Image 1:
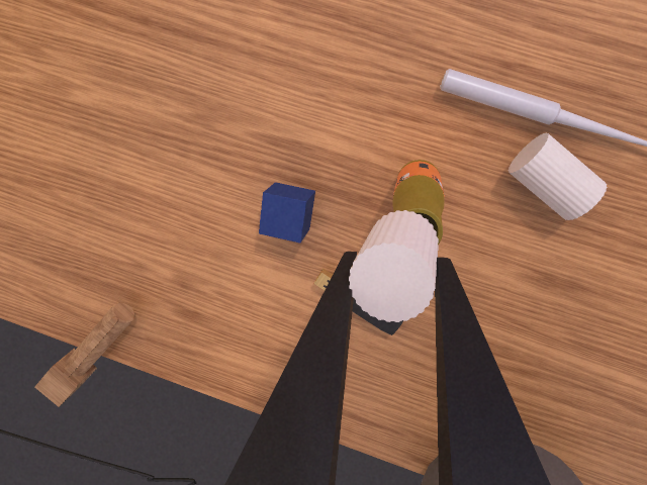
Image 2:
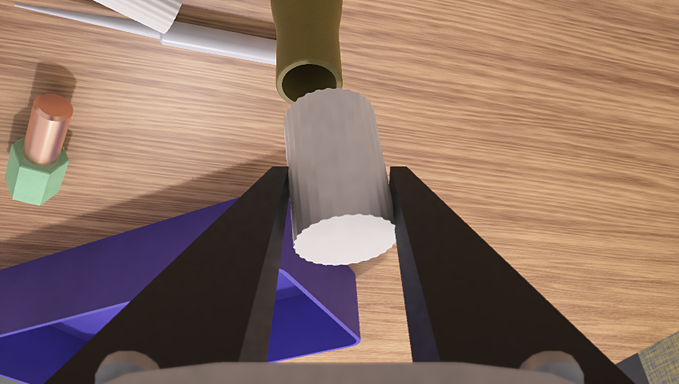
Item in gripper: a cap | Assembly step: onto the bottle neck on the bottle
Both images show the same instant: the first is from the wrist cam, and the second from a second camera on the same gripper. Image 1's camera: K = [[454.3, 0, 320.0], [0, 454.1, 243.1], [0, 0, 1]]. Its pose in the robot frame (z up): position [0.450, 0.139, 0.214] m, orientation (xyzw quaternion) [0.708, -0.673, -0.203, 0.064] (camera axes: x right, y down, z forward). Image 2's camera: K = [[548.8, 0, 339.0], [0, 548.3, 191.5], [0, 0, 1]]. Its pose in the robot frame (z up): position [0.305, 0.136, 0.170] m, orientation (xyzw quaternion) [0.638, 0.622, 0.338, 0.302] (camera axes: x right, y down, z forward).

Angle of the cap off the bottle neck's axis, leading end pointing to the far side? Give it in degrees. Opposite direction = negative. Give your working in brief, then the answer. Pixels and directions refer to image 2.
If it were straight, the cap would be seen about 46° from end-on
It's seen about 50° from end-on
Its rear end leans 50 - 46 = 4° to the far side, so its leading end points to the near side
=> -4

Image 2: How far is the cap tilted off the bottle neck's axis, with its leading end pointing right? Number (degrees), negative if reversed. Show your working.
Leading end at x=329, y=120
30 mm back along its center line: x=345, y=233
If it were straight, that would be at x=335, y=230
The difference has a component of 9.3 px right
At about 5.01 px/mm, that's 9.3 / 5.01 = 1.9 mm
Its rear end leans asin(1.9 / 30) = 4° that way, so its leading end points left
=> -4
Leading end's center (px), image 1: x=403, y=243
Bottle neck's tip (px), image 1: x=417, y=231
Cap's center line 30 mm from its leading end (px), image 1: x=391, y=280
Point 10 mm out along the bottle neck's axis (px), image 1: x=417, y=242
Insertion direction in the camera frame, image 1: [0.20, -0.36, 0.91]
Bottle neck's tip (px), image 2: x=309, y=85
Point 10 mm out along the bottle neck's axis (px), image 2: x=310, y=115
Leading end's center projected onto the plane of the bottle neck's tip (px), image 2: x=327, y=85
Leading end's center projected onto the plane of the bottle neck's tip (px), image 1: x=404, y=230

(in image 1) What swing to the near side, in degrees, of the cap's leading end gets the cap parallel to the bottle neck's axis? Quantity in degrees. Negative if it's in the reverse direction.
3

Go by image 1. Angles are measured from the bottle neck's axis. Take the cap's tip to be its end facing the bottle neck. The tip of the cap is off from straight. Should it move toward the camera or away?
toward

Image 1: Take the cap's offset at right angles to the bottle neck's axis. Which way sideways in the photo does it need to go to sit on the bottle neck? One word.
right
